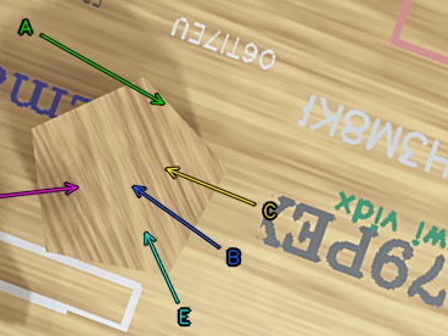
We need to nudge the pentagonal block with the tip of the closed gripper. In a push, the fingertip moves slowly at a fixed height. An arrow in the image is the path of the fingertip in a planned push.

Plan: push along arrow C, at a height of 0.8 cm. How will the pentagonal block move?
It slides, and turns counterclockwise by about 20° (seen from above).
